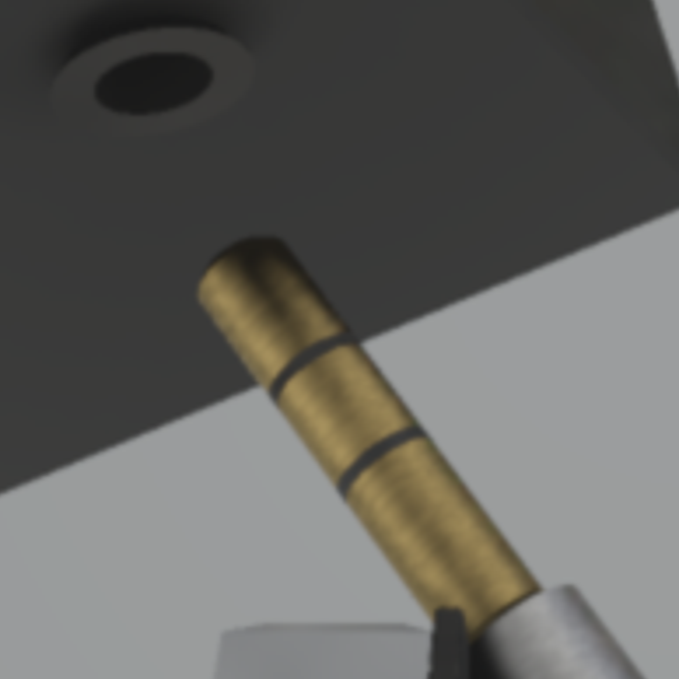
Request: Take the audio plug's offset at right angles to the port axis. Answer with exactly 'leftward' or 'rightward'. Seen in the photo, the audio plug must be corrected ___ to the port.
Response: leftward
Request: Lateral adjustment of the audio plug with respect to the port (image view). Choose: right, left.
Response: Left
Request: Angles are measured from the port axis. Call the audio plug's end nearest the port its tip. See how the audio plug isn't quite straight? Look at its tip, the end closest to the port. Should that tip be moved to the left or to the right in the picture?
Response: Right
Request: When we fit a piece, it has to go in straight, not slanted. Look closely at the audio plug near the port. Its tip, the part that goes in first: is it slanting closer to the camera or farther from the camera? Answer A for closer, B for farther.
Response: B
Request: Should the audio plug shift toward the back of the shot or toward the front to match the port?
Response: Toward the front
